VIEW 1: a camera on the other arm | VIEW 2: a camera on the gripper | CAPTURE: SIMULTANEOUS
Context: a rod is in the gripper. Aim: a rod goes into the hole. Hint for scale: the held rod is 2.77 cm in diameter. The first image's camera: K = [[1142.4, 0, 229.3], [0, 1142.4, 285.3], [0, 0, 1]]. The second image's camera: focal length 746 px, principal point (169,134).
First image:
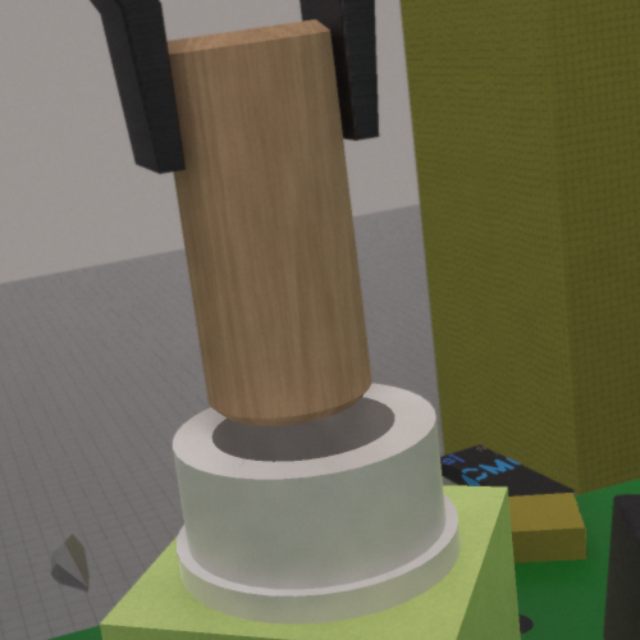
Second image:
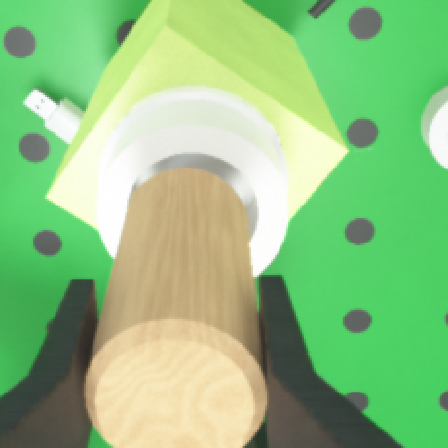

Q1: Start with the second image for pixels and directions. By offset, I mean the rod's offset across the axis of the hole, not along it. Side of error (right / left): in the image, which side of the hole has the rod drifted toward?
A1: Left
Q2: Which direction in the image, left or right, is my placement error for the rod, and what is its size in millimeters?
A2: Left, 1.3 mm
